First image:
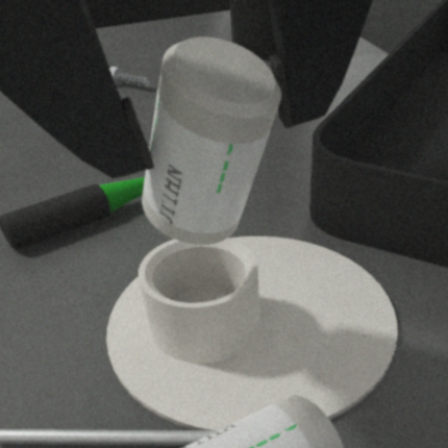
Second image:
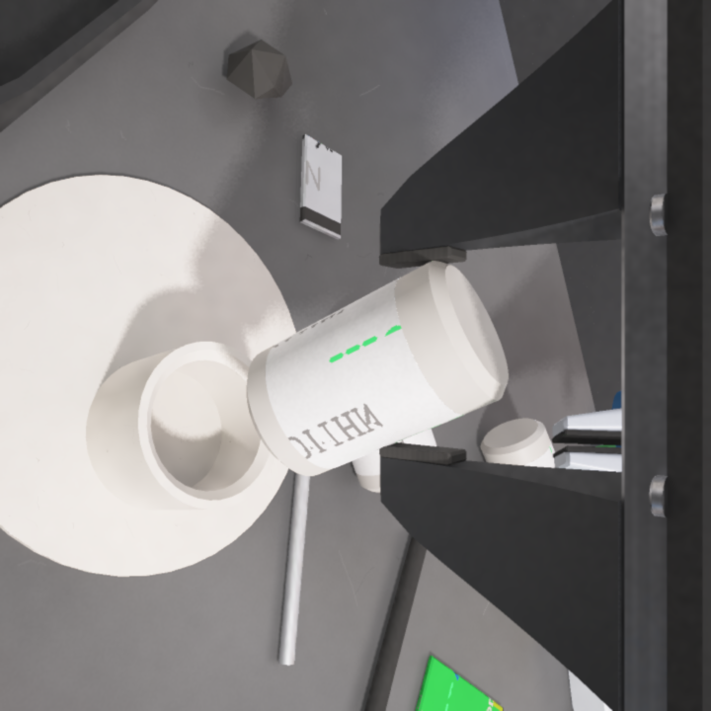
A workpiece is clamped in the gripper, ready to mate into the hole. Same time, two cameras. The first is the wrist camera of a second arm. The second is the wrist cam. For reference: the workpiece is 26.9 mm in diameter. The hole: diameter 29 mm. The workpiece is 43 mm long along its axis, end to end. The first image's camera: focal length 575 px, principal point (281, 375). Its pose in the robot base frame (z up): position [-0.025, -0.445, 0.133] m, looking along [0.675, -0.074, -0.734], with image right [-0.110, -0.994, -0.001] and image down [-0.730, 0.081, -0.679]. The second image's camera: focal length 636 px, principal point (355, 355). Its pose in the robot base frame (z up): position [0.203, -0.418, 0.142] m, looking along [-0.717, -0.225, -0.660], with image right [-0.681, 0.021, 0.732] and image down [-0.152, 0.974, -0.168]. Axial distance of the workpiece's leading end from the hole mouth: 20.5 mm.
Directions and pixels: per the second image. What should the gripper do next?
Swing the workpiece's back end 14 deg toward the bottom of the picture and 16 deg nearer to the camera, pivoting on its leading end. Shift the workpiece 0.2 cm nearer to the camera. Then slide it straight in.
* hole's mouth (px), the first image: (198, 268)
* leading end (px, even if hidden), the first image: (190, 213)
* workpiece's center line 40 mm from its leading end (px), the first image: (222, 82)
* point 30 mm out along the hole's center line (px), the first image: (186, 177)
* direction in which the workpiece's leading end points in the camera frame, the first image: [-0.31, 0.51, 0.81]
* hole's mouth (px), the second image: (215, 423)
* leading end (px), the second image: (284, 415)
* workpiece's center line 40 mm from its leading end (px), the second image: (461, 331)
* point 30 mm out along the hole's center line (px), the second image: (308, 408)
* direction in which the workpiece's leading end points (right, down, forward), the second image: [-0.82, 0.40, 0.40]
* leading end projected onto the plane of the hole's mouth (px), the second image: (224, 424)
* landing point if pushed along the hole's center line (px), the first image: (198, 272)
